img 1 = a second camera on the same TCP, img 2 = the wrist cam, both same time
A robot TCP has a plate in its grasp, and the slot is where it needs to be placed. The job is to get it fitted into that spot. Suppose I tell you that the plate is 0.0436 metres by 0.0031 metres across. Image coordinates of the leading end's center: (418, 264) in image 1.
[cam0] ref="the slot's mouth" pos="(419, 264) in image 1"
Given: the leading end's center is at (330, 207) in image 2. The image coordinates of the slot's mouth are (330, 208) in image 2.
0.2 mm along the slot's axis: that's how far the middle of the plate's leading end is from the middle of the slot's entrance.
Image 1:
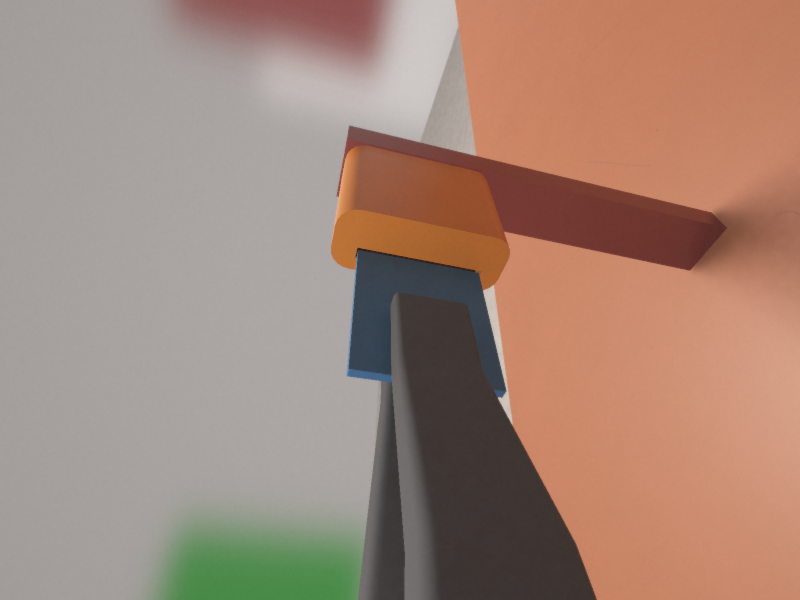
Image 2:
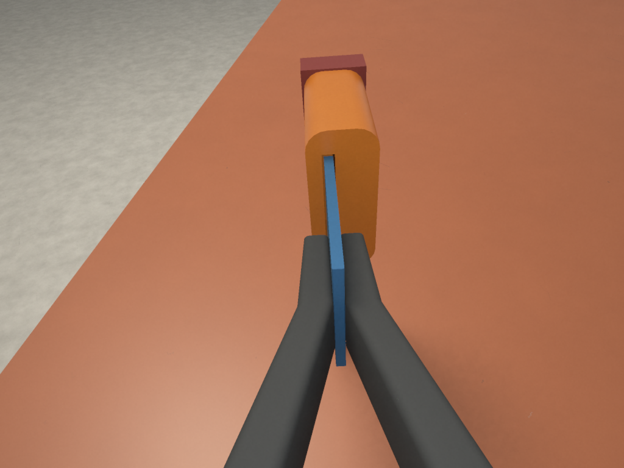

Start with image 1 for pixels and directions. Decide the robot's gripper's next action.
It's lined up and straight, so guide it straight in.
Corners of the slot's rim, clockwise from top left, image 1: (357, 247), (481, 271), (477, 280), (355, 257)
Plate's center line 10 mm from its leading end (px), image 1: (420, 283)
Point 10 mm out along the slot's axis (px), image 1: (421, 283)
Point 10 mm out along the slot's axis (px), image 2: (331, 226)
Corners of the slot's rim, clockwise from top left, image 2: (321, 154), (334, 154), (337, 252), (326, 252)
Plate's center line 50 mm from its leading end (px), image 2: (339, 320)
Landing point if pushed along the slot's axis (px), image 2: (330, 207)
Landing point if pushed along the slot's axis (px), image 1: (418, 264)
